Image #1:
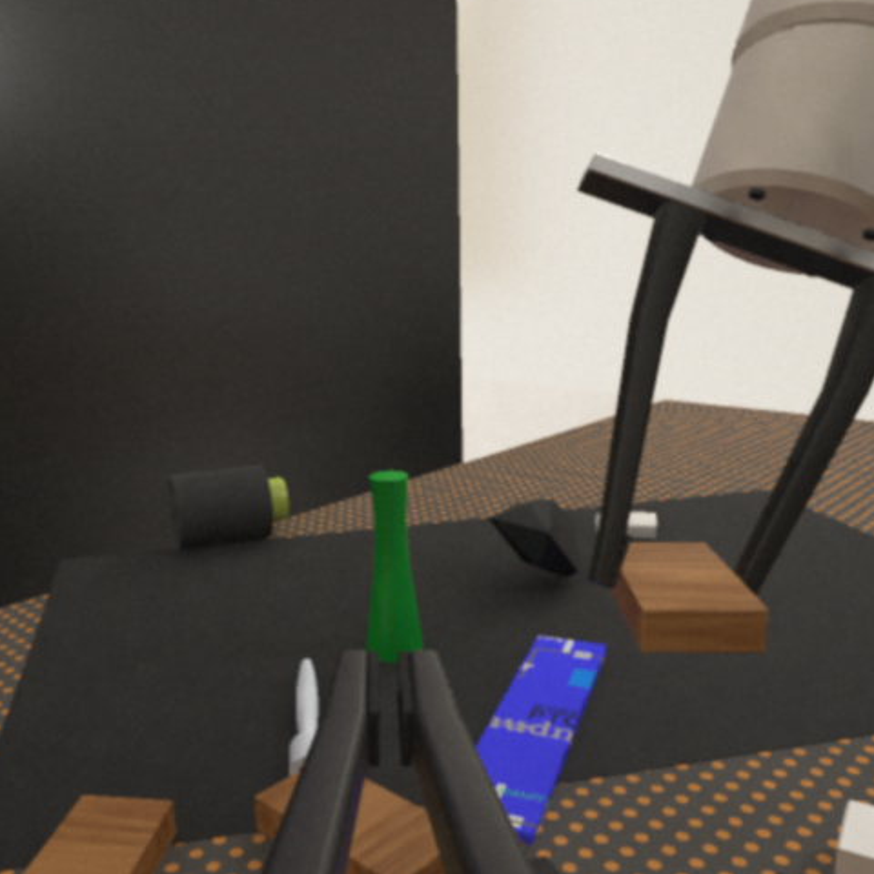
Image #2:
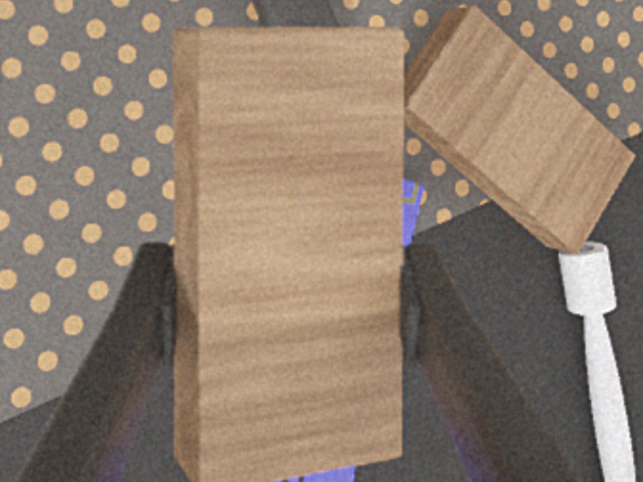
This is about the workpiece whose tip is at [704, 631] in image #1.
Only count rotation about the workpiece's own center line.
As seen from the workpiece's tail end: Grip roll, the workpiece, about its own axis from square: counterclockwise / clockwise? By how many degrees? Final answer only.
Clockwise, 21°
